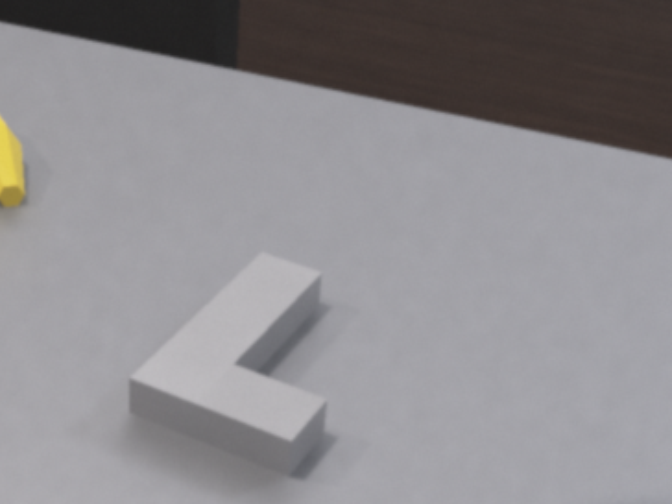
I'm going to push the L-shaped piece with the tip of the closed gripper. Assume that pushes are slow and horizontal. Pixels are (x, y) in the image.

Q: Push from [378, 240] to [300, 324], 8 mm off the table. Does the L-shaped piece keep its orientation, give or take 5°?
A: Yes.
